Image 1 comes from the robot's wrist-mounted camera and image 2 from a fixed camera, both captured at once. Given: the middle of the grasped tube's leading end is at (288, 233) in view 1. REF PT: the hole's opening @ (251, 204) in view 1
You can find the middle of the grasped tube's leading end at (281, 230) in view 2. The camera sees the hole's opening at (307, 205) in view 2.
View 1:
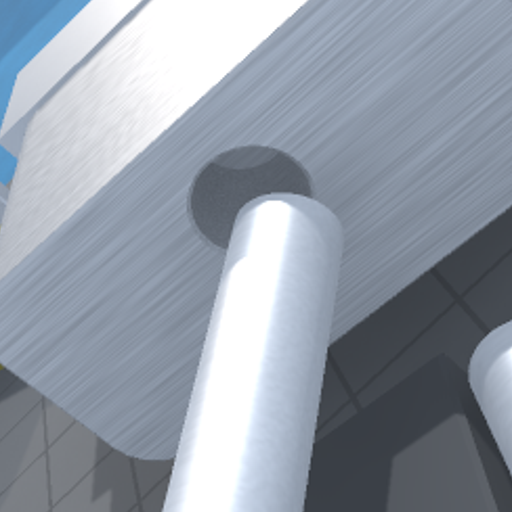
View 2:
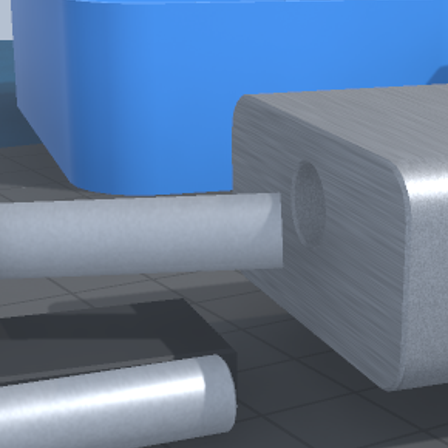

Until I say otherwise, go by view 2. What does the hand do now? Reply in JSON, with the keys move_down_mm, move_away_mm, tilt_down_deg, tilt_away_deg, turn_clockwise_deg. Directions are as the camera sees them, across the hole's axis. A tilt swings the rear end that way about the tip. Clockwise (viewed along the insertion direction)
{"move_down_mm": -3.5, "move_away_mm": 1.2, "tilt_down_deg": 3, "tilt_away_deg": -20, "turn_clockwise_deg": 0}
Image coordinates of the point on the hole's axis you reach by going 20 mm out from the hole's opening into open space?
(187, 216)
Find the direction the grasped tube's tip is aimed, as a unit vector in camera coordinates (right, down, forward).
[1.00, -0.04, 0.04]
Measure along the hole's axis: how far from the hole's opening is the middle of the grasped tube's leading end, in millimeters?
5.3 mm
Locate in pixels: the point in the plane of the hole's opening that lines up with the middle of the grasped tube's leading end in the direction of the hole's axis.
(312, 227)
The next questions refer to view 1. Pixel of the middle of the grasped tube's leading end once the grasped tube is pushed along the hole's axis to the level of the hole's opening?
(284, 209)
